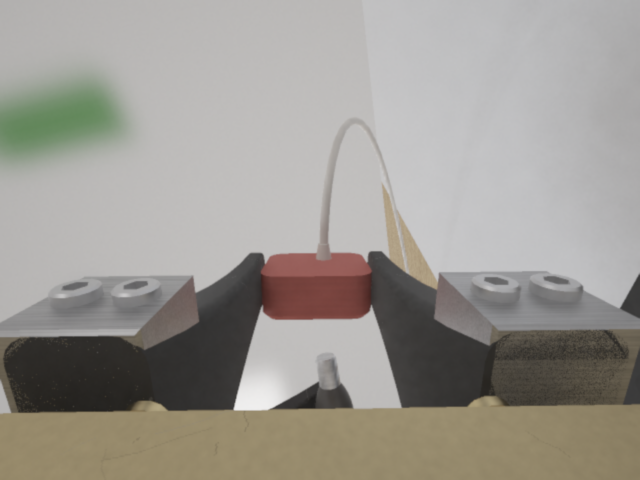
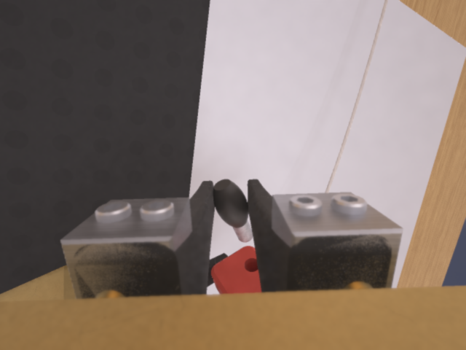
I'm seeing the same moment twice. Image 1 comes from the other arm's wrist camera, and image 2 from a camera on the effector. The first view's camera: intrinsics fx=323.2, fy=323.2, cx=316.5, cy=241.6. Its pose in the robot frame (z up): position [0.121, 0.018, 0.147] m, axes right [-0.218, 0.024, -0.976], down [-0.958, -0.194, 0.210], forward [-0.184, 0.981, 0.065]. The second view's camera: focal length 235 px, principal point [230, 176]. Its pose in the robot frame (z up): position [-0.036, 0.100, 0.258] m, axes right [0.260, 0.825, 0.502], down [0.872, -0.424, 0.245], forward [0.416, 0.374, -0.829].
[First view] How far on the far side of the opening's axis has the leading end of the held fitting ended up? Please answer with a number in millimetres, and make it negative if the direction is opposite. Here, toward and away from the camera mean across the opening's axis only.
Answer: -0.3

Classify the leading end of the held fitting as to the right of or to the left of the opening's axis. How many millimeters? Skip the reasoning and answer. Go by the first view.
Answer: 0.4 mm right
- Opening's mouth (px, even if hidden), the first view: [323, 296]
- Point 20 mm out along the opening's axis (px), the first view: [324, 342]
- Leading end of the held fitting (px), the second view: [246, 237]
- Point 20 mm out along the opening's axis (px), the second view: [248, 244]
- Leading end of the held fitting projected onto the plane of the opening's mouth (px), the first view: [324, 297]
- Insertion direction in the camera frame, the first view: [-0.01, -0.98, -0.19]

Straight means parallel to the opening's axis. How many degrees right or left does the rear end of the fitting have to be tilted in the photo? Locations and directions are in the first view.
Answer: 9° left.

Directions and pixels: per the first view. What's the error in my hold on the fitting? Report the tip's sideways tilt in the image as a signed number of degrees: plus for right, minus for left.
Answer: -9°
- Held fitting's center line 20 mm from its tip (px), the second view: [234, 210]
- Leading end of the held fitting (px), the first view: [325, 356]
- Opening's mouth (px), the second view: [251, 264]
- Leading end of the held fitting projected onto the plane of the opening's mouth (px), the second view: [251, 264]

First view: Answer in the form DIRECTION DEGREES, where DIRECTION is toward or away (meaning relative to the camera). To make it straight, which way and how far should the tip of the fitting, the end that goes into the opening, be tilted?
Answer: toward 7

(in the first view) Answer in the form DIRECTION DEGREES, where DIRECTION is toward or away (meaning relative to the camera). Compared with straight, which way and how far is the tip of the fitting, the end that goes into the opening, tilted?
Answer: away 7
